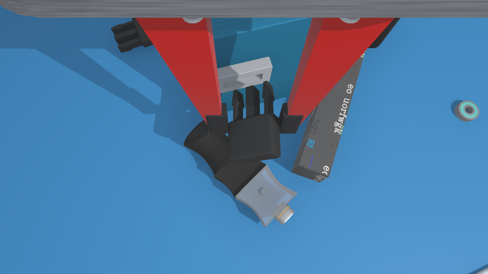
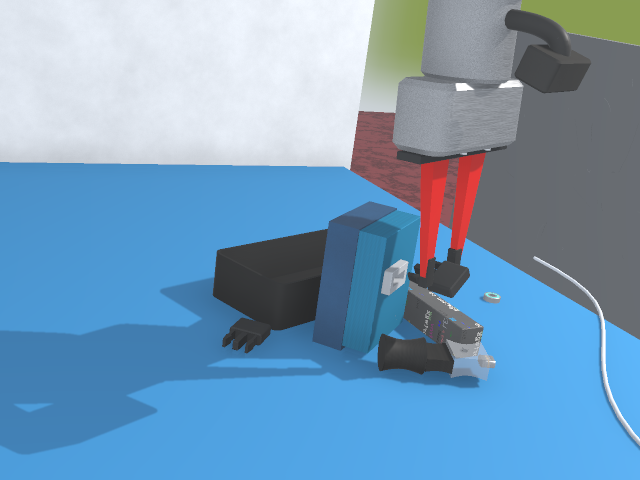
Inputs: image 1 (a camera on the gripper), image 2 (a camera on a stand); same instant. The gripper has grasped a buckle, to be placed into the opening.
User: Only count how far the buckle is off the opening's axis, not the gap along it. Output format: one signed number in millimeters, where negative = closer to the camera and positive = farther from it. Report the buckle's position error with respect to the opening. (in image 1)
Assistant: -11.0

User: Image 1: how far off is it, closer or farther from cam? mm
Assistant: closer, 11.0 mm

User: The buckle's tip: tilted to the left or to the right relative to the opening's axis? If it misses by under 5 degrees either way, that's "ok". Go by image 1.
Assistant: right

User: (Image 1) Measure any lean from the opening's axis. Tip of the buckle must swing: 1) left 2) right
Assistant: 1

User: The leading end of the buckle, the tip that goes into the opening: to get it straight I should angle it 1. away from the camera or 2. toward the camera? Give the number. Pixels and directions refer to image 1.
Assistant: 2

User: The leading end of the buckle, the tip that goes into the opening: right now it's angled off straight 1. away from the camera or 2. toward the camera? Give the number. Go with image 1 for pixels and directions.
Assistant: 1

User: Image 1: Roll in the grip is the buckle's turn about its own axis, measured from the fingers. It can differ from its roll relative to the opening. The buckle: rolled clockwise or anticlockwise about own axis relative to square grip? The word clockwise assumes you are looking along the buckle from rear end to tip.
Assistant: anticlockwise

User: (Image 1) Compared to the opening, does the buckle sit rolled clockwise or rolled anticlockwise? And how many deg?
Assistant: anticlockwise, 30.3 degrees

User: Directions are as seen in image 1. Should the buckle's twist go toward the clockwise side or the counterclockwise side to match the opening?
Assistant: clockwise
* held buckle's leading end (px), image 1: (252, 88)
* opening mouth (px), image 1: (243, 81)
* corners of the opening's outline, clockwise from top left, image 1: (223, 82), (262, 73), (261, 79), (223, 88)
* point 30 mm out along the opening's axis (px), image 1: (256, 124)
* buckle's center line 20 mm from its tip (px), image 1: (253, 120)
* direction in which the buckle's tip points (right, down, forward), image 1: [0.00, -0.94, 0.34]
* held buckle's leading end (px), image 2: (415, 268)
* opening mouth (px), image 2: (398, 278)
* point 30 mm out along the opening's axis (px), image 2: (433, 288)
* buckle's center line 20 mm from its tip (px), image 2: (436, 275)
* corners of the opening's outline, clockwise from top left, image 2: (394, 277), (405, 269), (403, 278), (392, 287)
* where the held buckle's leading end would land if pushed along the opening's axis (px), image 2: (402, 264)
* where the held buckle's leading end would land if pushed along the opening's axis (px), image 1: (247, 71)

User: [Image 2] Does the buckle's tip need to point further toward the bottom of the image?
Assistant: Yes
